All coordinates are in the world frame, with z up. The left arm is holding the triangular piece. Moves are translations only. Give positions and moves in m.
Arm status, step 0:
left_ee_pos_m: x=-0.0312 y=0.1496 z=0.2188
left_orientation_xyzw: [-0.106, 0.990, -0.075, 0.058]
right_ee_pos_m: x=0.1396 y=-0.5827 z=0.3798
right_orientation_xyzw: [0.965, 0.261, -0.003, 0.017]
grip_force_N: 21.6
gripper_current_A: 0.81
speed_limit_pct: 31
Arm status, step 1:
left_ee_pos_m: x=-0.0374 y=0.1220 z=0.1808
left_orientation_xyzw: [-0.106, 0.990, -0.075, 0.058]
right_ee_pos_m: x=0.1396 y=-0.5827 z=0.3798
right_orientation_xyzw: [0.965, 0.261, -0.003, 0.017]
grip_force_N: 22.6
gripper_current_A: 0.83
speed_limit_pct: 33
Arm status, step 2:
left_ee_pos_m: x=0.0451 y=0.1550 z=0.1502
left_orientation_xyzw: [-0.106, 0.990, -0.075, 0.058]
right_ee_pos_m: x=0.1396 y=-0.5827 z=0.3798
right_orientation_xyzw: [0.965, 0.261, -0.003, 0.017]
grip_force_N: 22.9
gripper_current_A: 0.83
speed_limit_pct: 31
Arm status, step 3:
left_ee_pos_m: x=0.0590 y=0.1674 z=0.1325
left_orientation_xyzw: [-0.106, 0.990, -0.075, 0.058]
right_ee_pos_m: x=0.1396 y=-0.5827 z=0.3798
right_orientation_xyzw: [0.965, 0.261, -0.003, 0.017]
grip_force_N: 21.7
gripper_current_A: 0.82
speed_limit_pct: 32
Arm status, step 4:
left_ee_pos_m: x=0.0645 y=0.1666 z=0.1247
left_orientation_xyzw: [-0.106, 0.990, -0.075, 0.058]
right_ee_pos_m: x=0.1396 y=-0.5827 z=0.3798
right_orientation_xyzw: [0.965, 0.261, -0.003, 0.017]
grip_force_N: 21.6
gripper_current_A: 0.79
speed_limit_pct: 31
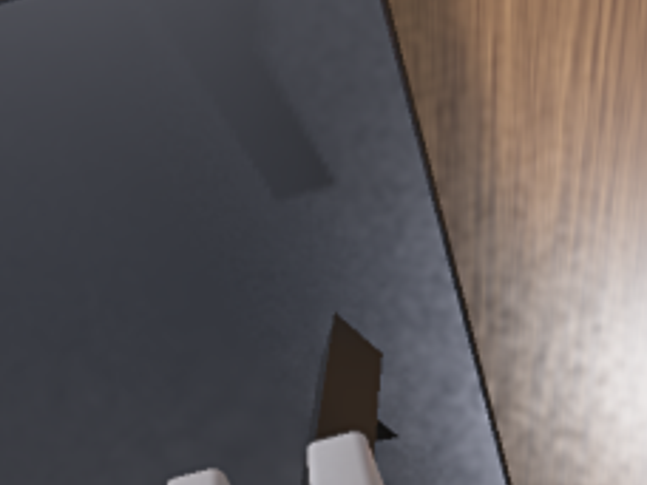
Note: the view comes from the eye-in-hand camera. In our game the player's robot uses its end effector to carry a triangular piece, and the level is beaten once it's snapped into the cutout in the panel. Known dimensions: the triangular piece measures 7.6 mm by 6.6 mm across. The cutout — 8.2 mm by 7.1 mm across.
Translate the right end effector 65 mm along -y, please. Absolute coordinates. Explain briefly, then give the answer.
Now at x=0.1396 y=-0.5827 z=0.3798
Move by x=0.0000 y=-0.0650 z=0.0000
x: 0.1396 + 0.0000 = 0.1396
y: -0.5827 - 0.0650 = -0.6477
z: 0.3798 + 0.0000 = 0.3798
Answer: x=0.1396 y=-0.6477 z=0.3798
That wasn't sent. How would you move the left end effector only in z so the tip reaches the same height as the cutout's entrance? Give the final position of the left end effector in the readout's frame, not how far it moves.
x=0.0645 y=0.1666 z=0.1071
